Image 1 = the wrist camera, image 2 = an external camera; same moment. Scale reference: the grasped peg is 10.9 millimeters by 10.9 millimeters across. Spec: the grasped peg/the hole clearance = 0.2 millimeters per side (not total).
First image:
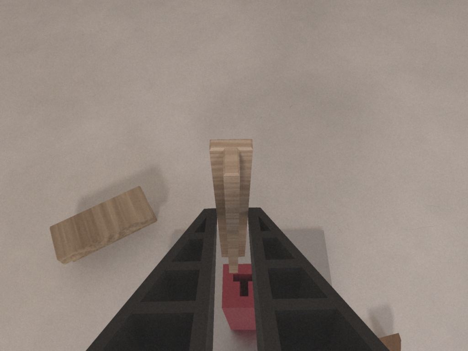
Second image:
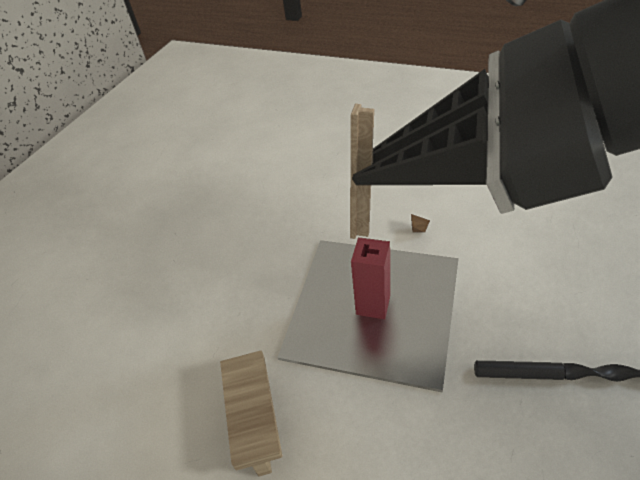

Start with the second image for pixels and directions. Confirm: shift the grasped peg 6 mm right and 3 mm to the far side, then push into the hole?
No. Swing the grasped peg's upper end 4° left and 3° to the near side, pivoting on its leading end. Then make that move, and push it straight in.
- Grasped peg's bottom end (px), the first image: [233, 261]
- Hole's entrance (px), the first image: [244, 284]
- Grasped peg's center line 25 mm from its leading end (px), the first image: [233, 243]
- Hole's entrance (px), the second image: [370, 251]
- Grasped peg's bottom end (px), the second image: [360, 234]
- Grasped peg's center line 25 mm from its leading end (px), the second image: [360, 203]
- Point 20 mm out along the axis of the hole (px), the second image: [369, 230]
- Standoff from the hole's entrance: 20 mm
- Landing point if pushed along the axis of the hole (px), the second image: [361, 254]
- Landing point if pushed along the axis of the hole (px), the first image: [235, 274]

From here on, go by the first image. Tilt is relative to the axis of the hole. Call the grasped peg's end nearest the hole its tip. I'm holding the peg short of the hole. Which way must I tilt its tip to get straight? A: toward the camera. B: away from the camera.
A

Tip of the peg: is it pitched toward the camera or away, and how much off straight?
Away, 4°

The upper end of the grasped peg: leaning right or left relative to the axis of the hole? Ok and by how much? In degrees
3° right
